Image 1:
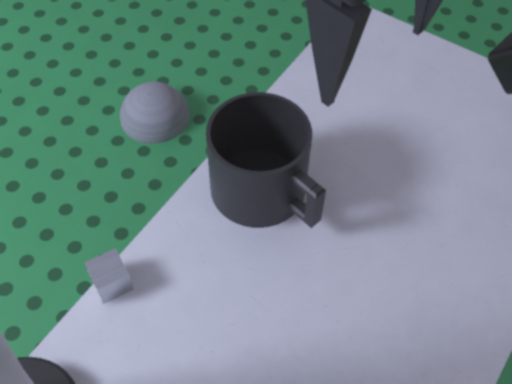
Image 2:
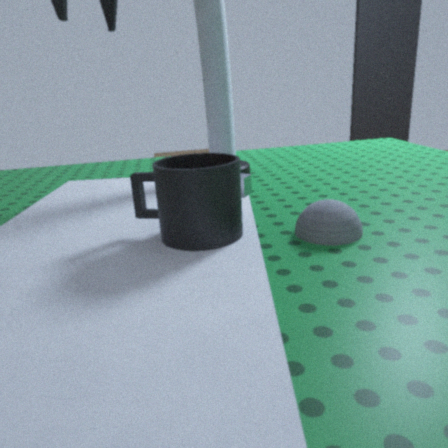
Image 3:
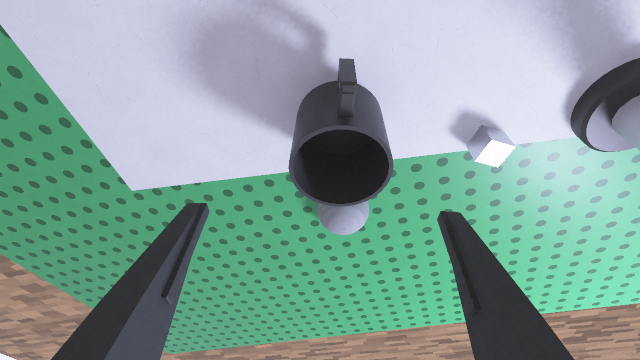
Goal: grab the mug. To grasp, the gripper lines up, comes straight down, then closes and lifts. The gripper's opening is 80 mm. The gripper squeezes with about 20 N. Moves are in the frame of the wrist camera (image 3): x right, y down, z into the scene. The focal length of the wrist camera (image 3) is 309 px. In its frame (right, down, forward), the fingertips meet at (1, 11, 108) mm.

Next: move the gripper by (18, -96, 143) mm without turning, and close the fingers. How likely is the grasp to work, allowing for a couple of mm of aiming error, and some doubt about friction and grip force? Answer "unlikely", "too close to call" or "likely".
likely

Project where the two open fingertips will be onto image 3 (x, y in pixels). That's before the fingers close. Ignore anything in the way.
(294, 73) and (392, 76)

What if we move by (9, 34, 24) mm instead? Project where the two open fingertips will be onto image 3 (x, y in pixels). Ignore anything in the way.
(249, 280) and (437, 287)

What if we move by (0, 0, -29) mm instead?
(167, 217) and (482, 227)

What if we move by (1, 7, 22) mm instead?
(229, 220) and (420, 226)

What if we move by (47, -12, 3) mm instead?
(342, 171) and (565, 179)
